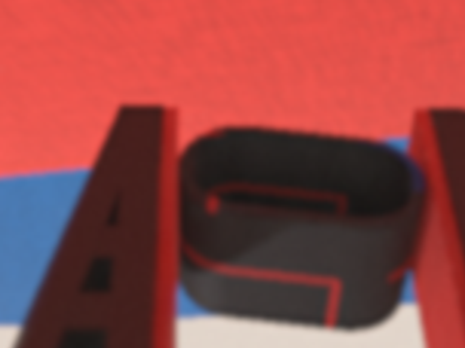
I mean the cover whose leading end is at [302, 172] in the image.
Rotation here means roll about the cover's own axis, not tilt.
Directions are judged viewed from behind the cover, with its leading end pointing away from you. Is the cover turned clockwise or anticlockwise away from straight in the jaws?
Anticlockwise
